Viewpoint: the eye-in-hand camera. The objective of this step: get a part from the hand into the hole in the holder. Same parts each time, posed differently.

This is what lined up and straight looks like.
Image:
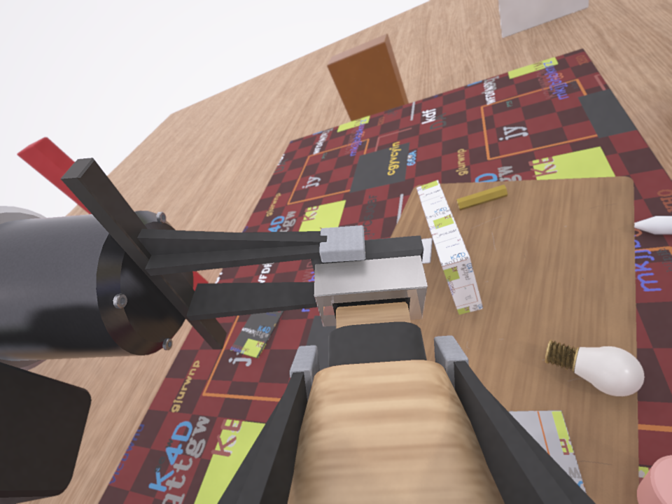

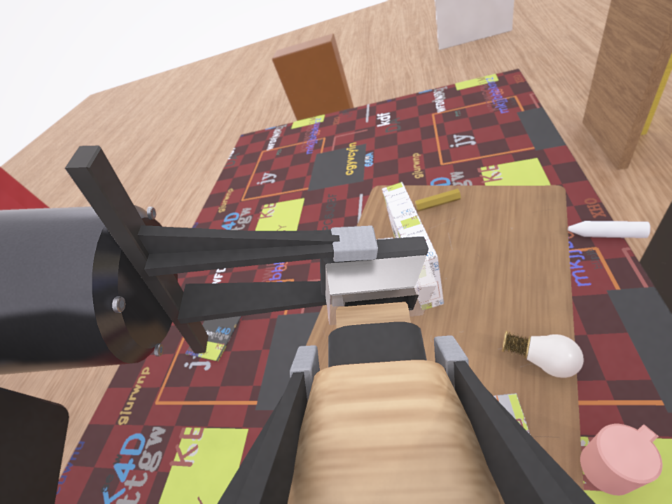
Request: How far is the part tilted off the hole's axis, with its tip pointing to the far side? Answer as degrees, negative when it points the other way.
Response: 2
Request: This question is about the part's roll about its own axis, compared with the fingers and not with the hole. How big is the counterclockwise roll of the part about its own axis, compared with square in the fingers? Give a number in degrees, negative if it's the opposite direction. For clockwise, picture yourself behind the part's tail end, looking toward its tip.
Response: 0
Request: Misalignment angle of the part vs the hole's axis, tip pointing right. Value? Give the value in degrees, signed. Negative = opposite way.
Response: 6
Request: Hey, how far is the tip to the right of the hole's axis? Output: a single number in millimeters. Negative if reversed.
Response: -3.6
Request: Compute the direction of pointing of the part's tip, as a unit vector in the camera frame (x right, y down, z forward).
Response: [-0.03, -0.75, 0.66]

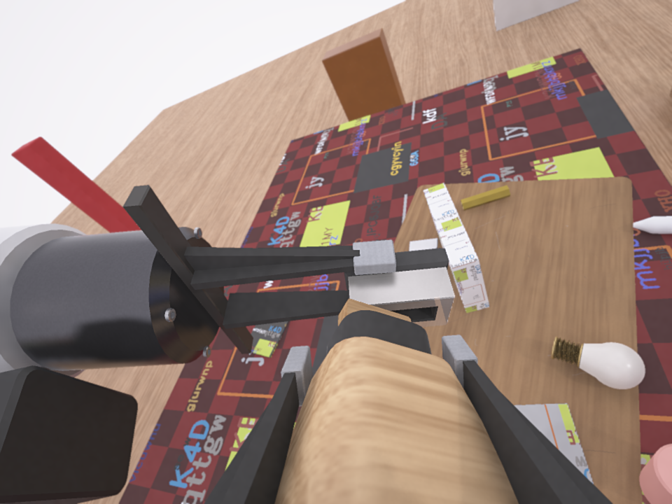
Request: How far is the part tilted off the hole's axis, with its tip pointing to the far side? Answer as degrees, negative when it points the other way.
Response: 14
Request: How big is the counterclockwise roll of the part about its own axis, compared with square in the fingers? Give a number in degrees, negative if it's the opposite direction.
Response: -28
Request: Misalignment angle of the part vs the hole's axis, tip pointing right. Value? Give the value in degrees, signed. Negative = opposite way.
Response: 2
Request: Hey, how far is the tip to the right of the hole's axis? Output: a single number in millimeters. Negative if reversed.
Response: -10.1
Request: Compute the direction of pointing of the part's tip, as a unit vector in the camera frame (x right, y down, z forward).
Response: [0.03, -0.60, 0.80]

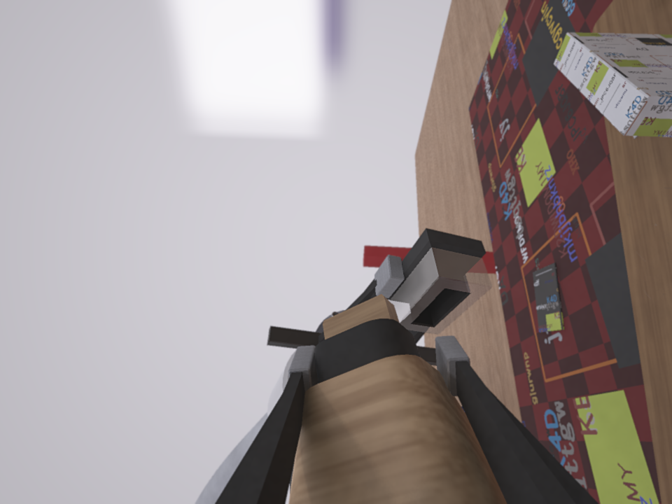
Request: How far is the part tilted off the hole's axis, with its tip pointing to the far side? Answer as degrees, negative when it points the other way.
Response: -3
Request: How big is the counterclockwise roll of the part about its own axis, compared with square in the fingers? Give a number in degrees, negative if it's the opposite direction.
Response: 25
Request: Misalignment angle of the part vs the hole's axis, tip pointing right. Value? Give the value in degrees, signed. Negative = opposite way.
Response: -9
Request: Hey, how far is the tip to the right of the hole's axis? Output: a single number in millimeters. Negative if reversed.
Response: -30.5
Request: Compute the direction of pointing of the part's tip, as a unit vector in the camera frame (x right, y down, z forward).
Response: [-0.17, -0.75, 0.64]

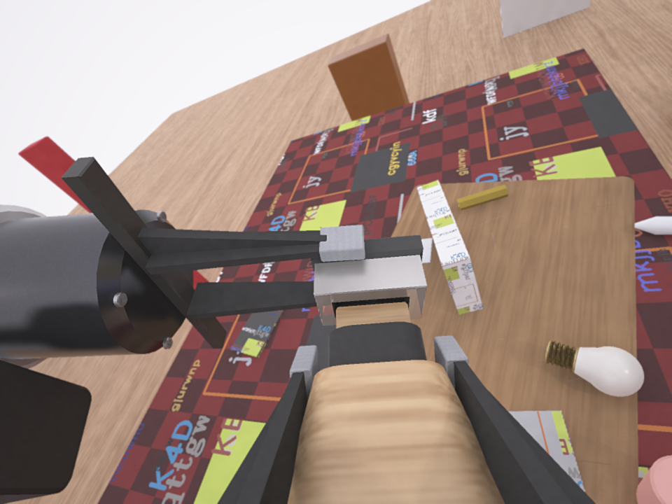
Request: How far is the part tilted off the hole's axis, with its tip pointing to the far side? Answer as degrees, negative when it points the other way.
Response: 0
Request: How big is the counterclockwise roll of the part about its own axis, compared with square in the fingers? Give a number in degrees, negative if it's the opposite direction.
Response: 0
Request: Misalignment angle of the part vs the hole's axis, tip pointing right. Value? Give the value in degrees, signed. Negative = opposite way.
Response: 0
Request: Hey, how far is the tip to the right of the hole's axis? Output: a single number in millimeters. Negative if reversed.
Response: 0.2
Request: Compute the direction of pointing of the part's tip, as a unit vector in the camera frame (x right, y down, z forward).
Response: [-0.03, -0.75, 0.66]

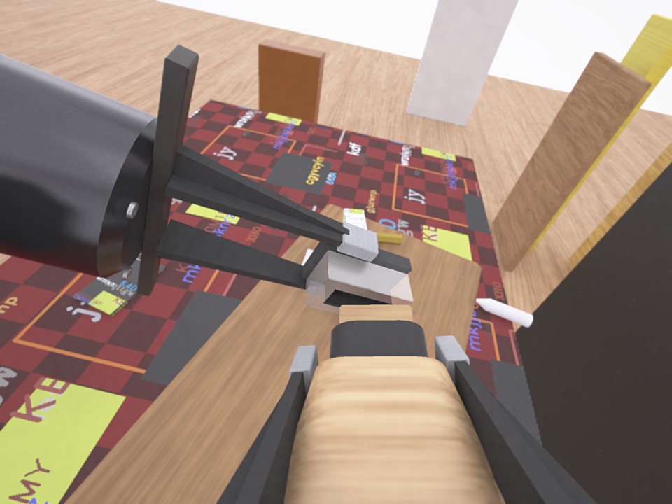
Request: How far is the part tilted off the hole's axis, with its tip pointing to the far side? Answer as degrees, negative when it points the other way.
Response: 4
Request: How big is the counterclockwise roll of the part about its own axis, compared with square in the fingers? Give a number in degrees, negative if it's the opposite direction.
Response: -4
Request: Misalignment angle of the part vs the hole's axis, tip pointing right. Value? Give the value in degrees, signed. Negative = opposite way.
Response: 2
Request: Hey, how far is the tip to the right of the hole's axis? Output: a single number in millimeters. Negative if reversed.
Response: 5.8
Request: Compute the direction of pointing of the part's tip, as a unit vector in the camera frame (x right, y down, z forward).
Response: [0.02, -0.71, 0.70]

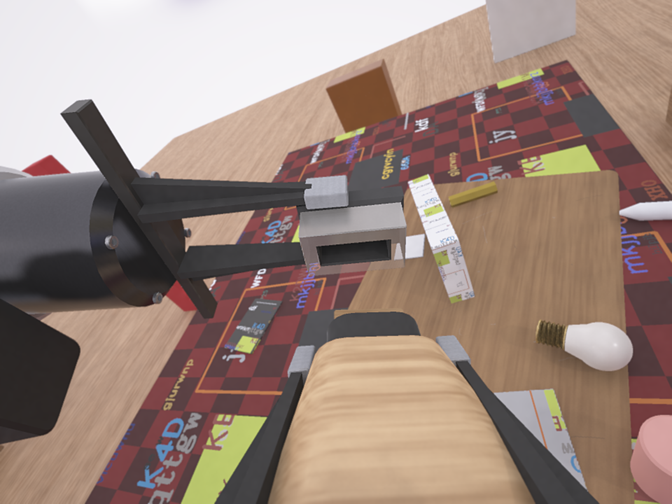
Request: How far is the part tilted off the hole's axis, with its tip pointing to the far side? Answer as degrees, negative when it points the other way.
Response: 14
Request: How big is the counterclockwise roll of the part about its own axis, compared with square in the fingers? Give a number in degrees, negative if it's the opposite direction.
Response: -6
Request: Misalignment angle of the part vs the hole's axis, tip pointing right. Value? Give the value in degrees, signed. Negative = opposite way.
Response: -2
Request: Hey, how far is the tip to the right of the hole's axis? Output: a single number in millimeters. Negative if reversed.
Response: 2.8
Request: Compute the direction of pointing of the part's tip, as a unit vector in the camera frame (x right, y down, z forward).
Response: [-0.04, -0.52, 0.85]
